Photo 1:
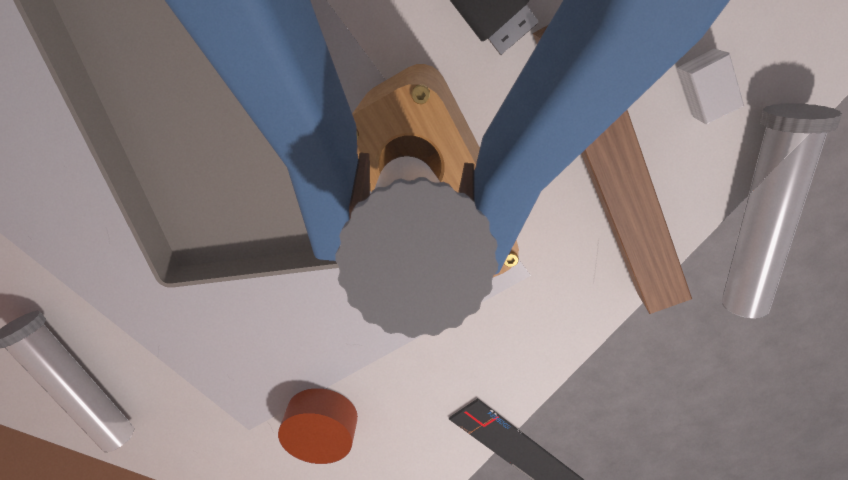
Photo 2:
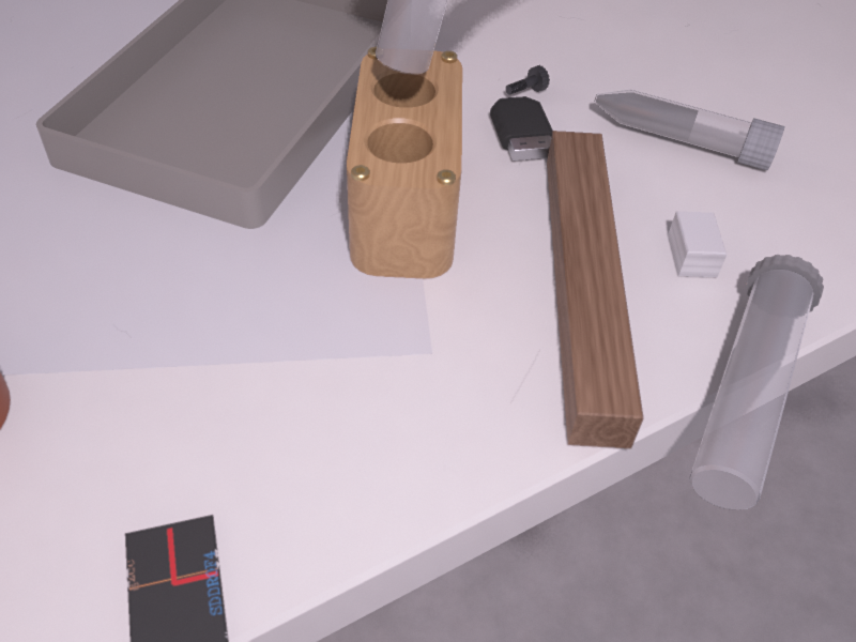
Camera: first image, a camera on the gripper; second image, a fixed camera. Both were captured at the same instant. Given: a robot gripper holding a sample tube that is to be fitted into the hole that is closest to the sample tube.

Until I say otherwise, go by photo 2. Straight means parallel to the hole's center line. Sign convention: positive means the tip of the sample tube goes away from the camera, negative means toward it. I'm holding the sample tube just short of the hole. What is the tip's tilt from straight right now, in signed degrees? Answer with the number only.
-10
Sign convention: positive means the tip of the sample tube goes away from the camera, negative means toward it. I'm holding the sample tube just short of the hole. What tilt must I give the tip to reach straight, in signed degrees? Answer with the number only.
10
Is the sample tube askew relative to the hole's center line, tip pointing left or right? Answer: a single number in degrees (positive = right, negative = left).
-13
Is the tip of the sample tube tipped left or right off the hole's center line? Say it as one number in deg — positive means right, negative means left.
-13
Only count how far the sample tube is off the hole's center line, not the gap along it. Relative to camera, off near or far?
Near
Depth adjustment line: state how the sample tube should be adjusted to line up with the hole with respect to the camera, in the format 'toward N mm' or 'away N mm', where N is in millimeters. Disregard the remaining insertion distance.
away 2.0 mm
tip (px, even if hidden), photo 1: (406, 185)
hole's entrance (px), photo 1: (409, 167)
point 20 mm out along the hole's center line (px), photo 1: (405, 187)
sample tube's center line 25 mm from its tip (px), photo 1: (408, 195)
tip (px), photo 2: (401, 62)
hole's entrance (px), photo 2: (404, 87)
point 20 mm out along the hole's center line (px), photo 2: (405, 41)
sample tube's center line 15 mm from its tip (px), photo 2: (411, 24)
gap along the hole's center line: 12.3 mm
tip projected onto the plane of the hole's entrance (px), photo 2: (401, 90)
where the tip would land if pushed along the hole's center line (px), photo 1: (409, 173)
